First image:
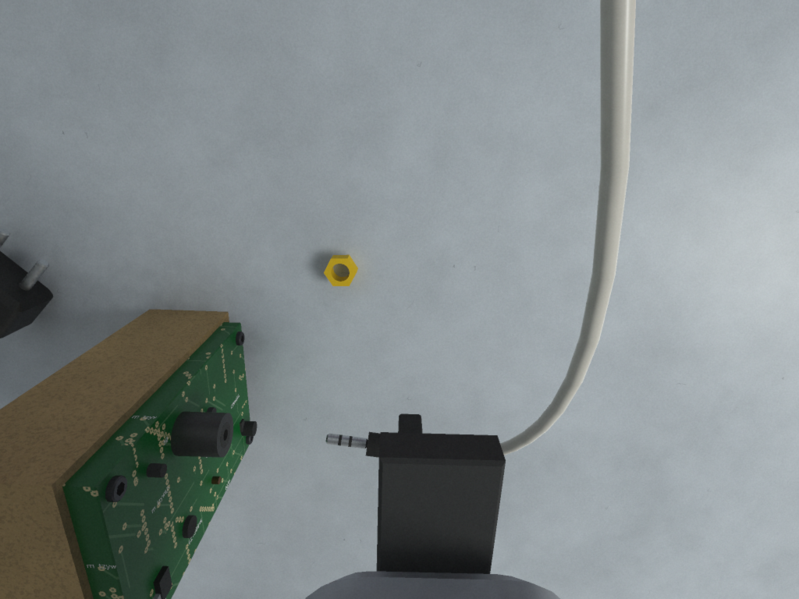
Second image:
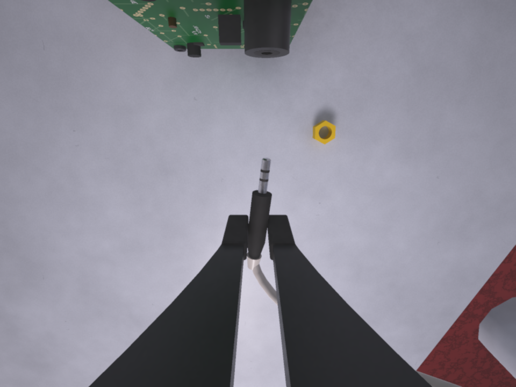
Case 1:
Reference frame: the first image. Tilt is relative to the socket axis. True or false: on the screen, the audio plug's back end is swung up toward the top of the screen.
False
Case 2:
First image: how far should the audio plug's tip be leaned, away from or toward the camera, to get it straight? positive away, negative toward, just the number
+4°
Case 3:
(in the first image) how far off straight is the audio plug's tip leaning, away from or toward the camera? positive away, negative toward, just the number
-4°
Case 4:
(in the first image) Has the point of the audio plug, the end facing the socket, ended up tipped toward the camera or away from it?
Toward the camera
